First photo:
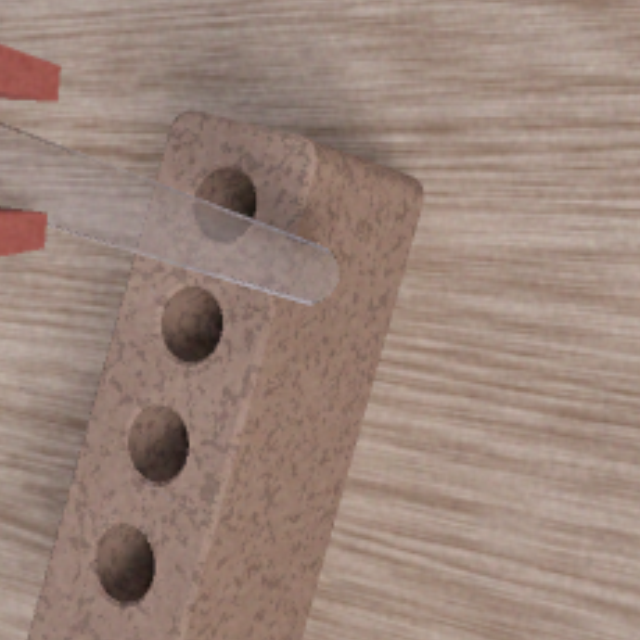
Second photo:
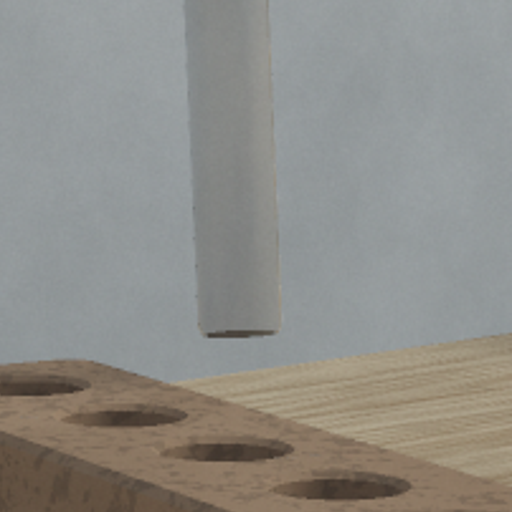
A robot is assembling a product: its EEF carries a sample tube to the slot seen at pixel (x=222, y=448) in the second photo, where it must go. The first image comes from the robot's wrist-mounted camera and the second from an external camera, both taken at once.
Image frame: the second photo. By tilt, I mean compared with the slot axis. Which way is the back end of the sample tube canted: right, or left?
It's canted left.

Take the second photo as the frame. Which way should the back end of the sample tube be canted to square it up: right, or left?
It should be canted right.

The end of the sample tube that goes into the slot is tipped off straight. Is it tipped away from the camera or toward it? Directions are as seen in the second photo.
toward

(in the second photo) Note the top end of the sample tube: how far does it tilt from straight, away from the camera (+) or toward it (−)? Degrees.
3°

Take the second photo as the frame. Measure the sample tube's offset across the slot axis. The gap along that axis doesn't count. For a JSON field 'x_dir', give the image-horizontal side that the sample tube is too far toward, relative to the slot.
right

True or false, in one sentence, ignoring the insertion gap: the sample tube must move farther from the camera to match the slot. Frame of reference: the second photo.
False, it must not move farther from the camera.

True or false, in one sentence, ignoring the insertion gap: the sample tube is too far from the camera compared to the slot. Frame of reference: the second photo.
True, it is too far from the camera.
